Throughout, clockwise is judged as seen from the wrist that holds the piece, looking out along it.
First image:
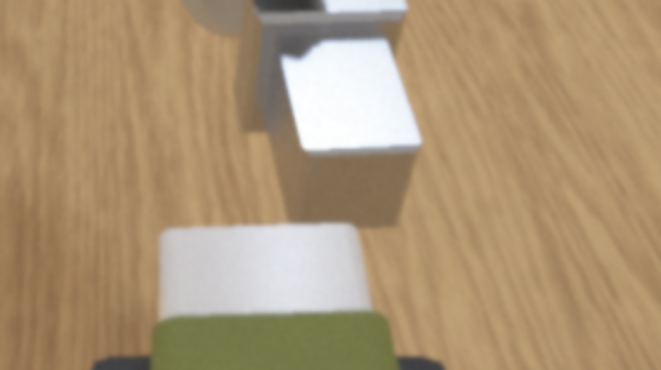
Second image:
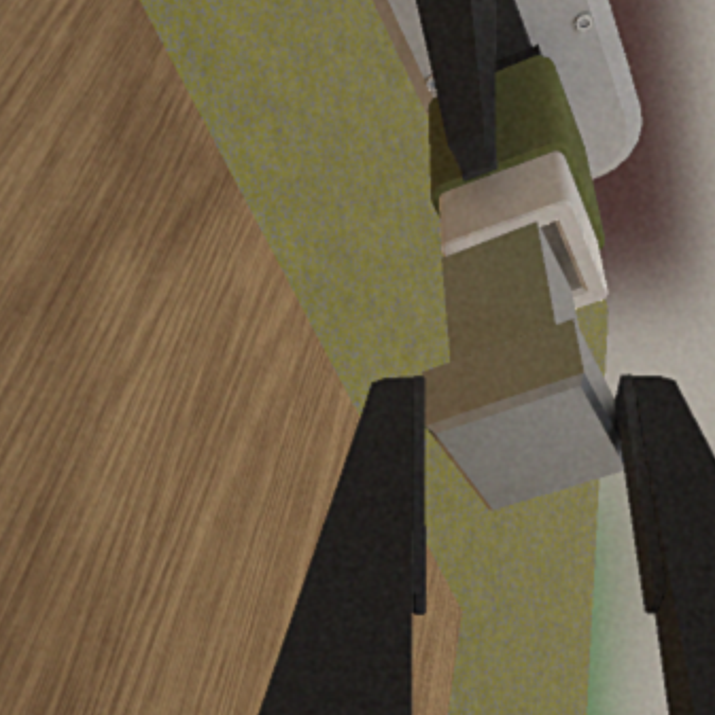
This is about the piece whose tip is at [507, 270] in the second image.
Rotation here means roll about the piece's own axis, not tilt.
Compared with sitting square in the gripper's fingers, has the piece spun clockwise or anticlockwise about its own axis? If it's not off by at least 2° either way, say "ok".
Anticlockwise
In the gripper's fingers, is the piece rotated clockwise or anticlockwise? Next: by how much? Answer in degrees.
25° anticlockwise
